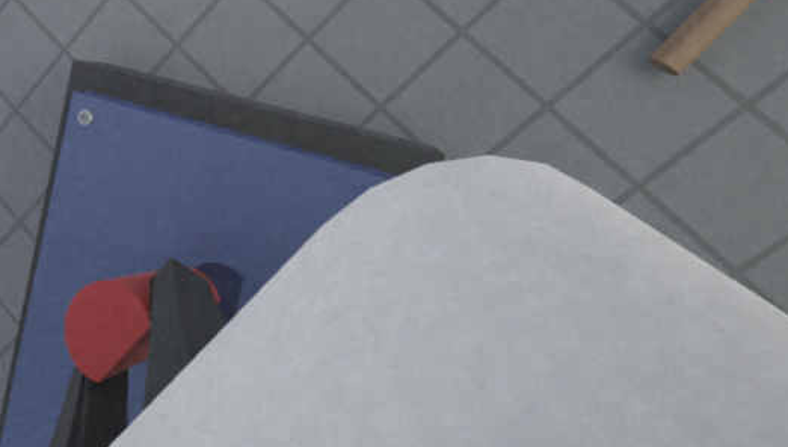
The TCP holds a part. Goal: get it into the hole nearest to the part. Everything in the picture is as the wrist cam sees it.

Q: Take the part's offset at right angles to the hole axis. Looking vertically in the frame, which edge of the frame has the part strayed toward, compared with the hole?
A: The top edge
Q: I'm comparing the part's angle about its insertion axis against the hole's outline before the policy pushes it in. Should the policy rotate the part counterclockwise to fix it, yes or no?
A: Yes.
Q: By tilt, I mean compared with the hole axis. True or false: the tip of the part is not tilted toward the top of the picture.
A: True
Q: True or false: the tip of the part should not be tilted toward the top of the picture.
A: False
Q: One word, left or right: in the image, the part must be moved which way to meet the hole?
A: right
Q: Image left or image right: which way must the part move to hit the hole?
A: Image right
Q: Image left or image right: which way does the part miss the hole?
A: Image left
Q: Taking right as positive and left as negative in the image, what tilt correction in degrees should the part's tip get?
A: -6°
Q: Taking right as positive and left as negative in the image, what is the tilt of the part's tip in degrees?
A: 6°
